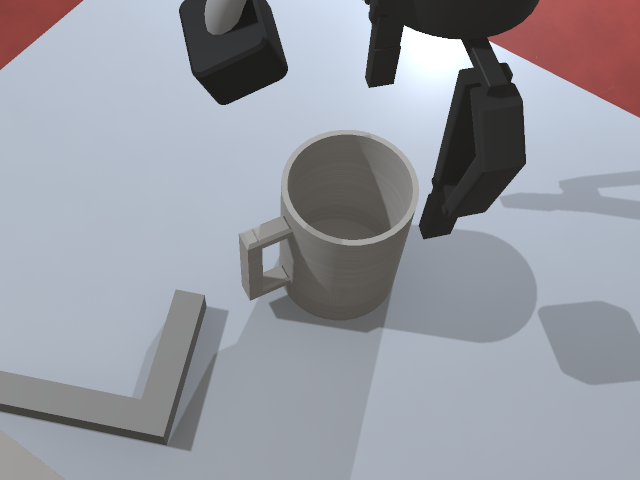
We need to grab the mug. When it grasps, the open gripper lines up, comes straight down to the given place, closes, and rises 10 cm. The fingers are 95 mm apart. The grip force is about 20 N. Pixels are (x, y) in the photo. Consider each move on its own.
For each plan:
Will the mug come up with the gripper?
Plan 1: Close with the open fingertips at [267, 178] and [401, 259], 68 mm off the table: Yes.
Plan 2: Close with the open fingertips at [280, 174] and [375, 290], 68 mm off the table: Yes.
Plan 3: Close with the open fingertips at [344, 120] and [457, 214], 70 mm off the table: No.
